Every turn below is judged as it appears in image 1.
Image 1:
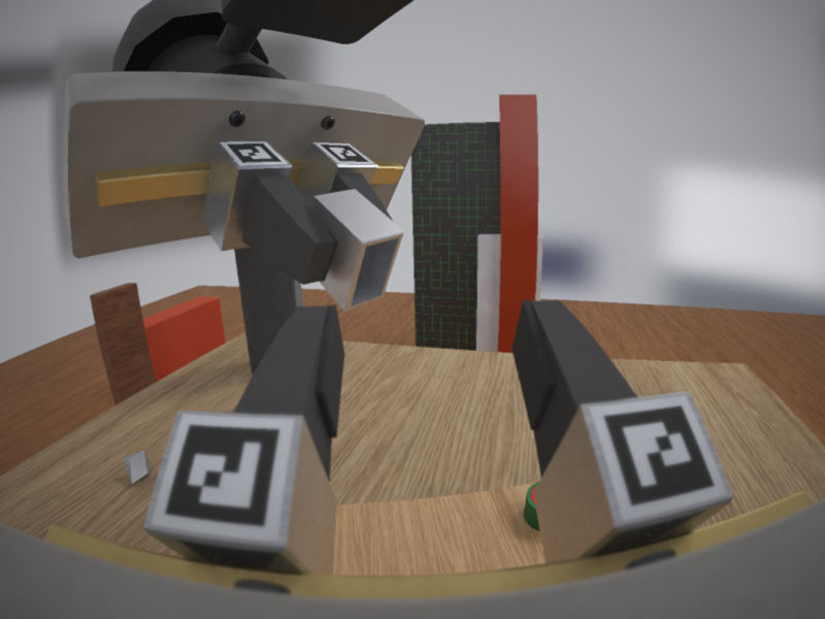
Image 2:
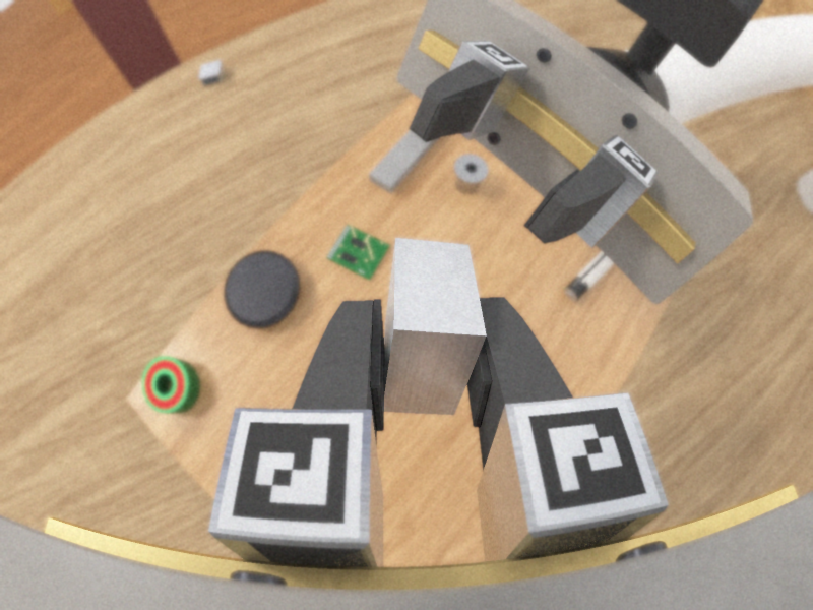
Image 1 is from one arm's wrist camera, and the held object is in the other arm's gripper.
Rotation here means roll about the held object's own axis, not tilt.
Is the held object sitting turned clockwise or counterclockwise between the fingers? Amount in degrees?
Counterclockwise, 7°
